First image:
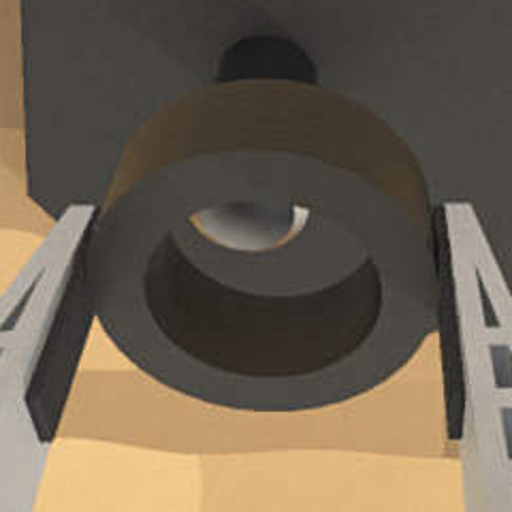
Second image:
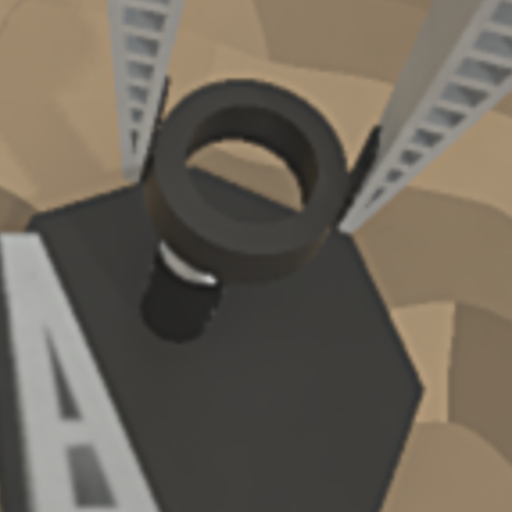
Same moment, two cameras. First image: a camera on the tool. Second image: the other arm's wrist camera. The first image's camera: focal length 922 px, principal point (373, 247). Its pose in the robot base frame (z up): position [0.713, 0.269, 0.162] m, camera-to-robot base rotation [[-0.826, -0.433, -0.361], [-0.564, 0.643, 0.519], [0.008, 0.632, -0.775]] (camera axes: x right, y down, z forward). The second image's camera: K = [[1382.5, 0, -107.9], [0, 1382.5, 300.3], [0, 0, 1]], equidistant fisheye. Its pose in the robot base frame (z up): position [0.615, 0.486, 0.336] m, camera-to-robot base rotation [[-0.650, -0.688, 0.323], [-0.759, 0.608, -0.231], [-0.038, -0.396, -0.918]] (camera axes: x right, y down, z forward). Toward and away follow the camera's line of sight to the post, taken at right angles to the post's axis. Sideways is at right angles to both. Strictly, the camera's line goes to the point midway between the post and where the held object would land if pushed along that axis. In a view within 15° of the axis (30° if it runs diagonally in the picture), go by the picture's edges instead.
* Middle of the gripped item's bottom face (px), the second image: (238, 198)
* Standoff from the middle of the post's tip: 11.0 mm
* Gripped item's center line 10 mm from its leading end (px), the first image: (267, 263)
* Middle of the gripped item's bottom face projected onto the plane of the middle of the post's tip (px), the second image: (230, 219)
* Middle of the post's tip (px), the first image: (245, 211)
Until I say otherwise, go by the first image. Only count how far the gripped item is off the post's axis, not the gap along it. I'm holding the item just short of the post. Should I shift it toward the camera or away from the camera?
I should shift it away from the camera.
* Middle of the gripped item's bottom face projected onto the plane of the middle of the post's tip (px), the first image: (279, 172)
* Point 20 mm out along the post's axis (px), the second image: (217, 201)
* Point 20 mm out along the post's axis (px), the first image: (231, 299)
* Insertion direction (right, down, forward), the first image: [-0.01, -0.63, 0.77]
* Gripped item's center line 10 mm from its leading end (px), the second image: (247, 177)
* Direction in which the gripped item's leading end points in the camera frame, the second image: [0.04, 0.40, 0.92]
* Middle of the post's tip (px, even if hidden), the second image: (202, 240)
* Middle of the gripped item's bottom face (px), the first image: (273, 217)
